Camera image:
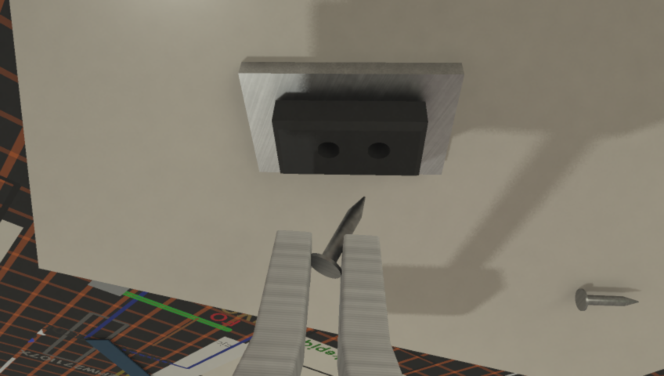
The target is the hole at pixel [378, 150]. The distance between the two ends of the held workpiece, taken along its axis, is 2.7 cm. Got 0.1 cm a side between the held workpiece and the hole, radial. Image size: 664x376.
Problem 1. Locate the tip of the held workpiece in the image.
(364, 197)
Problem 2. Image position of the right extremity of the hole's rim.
(390, 150)
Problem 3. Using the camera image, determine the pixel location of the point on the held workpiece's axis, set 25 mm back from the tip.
(326, 262)
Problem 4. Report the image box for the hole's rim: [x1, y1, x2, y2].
[367, 142, 390, 158]
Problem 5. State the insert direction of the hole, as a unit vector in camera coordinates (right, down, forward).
[0.04, -0.77, 0.64]
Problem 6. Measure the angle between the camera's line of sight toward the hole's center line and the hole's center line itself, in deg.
45°
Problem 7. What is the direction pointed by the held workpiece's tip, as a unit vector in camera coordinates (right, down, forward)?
[0.45, -0.72, 0.52]
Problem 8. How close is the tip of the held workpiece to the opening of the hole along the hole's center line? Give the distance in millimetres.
5.1 mm
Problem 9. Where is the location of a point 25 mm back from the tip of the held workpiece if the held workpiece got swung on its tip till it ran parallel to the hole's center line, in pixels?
(364, 268)
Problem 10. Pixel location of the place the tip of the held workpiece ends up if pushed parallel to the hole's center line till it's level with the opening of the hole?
(364, 184)
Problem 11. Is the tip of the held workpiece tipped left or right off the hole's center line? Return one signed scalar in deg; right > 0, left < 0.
+25
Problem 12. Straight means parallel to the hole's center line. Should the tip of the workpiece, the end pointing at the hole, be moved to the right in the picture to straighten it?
No
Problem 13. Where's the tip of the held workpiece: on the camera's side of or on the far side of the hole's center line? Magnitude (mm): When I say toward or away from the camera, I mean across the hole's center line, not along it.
far side, 14.8 mm
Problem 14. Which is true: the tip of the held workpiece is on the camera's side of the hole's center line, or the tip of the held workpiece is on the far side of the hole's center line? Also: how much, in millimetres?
far side, 14.8 mm
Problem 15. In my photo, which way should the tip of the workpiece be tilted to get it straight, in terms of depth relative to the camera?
Away from the camera
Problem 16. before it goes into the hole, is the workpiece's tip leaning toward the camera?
yes
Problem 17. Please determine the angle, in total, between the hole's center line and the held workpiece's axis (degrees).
25°
